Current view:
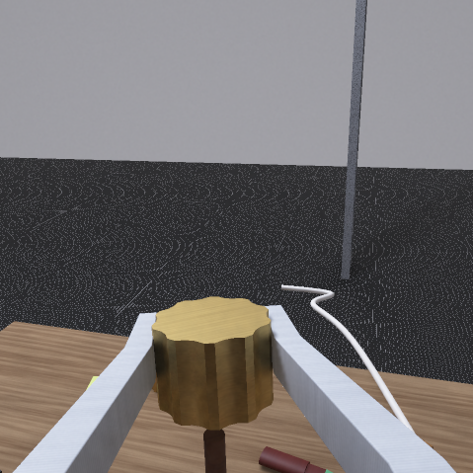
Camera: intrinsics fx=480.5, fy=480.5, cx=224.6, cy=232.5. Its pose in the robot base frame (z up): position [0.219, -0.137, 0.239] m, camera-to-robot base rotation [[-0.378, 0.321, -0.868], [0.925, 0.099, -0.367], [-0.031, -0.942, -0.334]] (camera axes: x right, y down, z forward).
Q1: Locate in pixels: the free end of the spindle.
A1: [214, 434]
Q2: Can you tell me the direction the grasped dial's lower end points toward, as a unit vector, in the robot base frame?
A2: [0.11, 0.07, -0.99]
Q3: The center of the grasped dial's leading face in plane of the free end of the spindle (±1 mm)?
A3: No
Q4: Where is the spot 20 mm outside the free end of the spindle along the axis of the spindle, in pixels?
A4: [211, 378]
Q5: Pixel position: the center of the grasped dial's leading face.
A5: [216, 394]
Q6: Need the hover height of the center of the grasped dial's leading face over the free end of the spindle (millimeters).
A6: 15
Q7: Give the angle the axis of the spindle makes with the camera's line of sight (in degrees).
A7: 48
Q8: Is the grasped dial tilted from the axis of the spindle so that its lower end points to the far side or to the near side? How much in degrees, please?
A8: 7° to the near side
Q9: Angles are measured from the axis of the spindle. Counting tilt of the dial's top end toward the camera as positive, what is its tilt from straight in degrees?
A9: -7°
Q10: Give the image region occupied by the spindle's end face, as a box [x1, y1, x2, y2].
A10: [203, 427, 225, 442]
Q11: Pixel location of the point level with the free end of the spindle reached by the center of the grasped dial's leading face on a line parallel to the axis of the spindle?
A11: [218, 437]
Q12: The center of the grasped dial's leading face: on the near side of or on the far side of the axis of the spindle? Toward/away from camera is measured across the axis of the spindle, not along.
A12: Near side
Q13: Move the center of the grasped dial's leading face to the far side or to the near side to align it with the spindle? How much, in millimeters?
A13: 1 mm to the far side
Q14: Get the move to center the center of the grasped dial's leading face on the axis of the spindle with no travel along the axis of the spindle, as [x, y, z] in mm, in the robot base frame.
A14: [-0.4, -1.4, 0.0]
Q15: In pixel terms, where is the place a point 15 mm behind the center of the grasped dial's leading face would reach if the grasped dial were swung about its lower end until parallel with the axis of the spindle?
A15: [214, 349]
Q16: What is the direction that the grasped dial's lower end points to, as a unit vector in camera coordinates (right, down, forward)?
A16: [0.05, 0.98, 0.21]
